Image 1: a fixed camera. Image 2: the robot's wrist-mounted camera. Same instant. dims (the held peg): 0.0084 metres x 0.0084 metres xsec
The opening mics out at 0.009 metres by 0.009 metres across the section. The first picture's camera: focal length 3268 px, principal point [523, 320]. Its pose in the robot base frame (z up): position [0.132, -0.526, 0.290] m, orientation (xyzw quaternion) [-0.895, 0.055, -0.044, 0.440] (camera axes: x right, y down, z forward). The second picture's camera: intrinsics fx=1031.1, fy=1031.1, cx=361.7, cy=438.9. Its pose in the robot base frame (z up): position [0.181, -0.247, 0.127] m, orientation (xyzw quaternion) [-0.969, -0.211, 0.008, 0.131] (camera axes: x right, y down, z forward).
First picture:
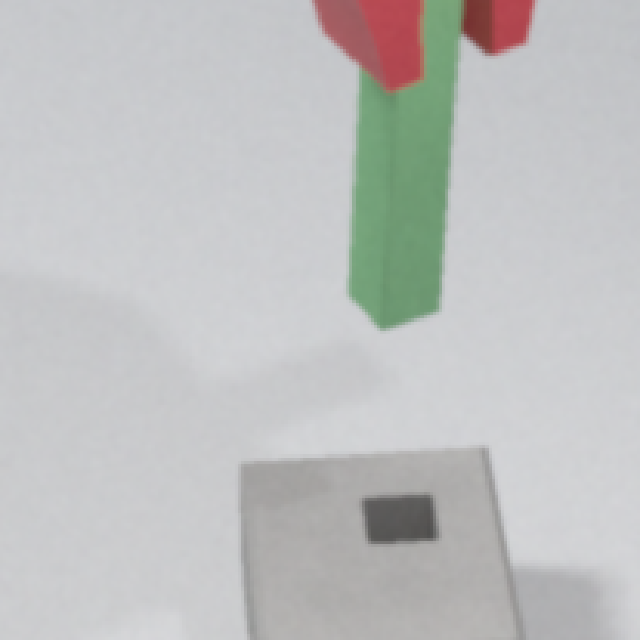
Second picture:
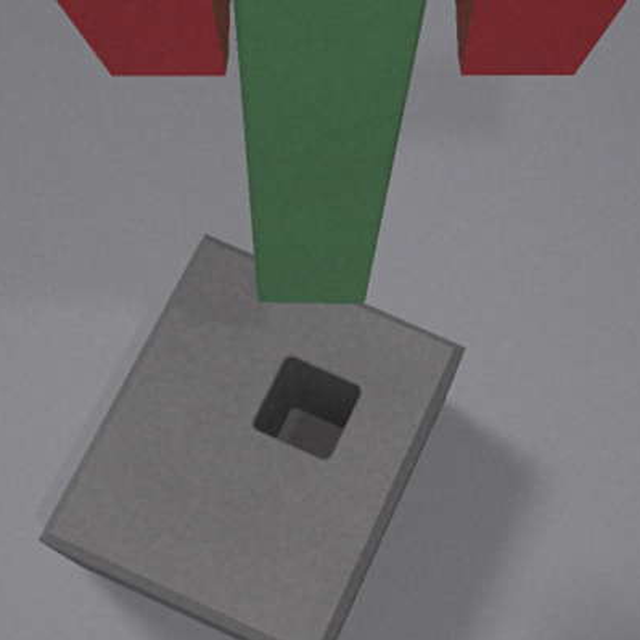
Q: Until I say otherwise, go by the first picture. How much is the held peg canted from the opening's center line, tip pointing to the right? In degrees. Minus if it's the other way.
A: -2
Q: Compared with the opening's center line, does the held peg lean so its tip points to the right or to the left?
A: Left
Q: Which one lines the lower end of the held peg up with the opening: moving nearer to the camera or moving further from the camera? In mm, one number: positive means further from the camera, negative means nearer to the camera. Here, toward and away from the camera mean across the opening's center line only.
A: -3.0
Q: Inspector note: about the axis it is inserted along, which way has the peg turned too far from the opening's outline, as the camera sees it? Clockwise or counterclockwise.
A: counterclockwise
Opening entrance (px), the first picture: [400, 517]
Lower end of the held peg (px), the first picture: [393, 302]
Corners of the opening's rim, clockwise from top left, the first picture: [361, 496], [432, 491], [440, 539], [368, 544]
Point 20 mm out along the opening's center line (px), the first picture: [401, 393]
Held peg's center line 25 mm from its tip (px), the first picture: [404, 131]
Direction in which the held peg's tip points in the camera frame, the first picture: [-0.07, 0.78, 0.62]
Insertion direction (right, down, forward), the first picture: [-0.03, 0.79, 0.61]
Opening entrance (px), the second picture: [307, 406]
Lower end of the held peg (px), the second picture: [311, 252]
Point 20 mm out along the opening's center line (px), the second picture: [305, 341]
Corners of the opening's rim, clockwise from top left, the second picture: [287, 353], [363, 387], [328, 461], [251, 426]
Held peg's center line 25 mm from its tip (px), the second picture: [322, 68]
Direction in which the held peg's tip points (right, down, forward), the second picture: [-0.07, 0.23, 0.97]
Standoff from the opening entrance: 31.6 mm
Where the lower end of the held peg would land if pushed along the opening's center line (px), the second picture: [313, 379]
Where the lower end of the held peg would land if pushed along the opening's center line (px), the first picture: [392, 502]
